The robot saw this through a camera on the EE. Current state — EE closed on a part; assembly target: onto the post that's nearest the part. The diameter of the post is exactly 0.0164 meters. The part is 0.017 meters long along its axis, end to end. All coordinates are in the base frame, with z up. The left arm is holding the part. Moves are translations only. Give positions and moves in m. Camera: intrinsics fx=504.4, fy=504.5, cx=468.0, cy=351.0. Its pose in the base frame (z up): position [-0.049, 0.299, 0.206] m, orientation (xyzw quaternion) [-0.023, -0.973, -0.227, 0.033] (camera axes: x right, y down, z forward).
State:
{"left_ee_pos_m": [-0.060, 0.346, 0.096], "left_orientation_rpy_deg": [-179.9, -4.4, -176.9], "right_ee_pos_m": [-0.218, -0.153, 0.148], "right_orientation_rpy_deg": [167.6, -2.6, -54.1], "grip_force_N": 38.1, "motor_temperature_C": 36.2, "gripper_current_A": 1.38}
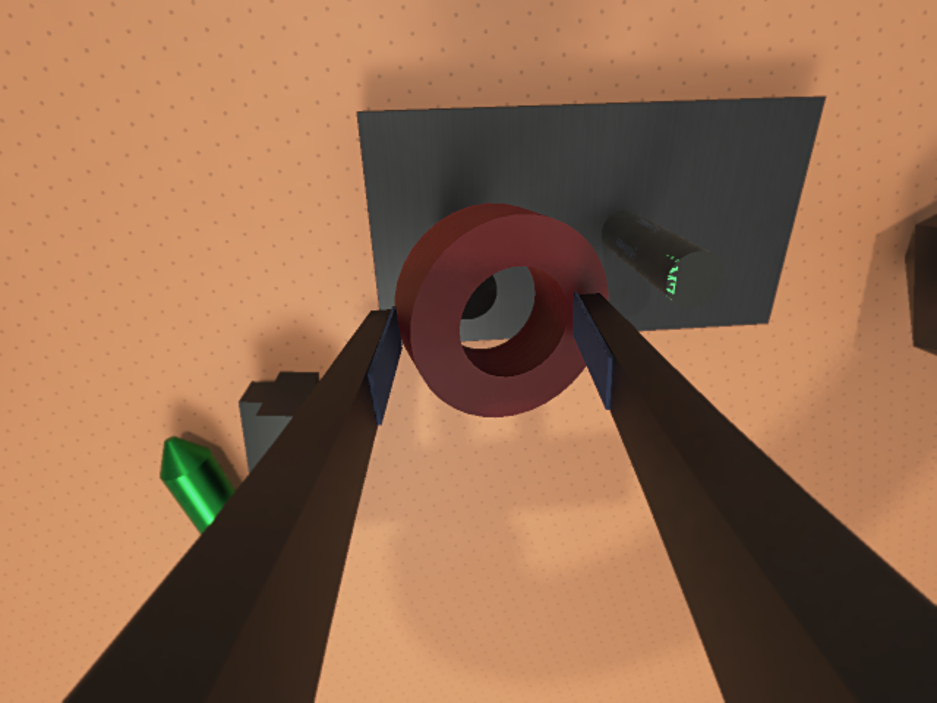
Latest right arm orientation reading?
[167.6, -2.6, -54.1]

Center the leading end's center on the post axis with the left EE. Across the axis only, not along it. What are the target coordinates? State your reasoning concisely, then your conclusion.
Now at [-0.060, 0.346, 0.096]
Move by [0.005, 0.000, 0.000]
x: -0.060 + 0.005 = -0.055
y: 0.346 + 0.000 = 0.346
z: 0.096 + 0.000 = 0.096
Answer: [-0.055, 0.346, 0.096]
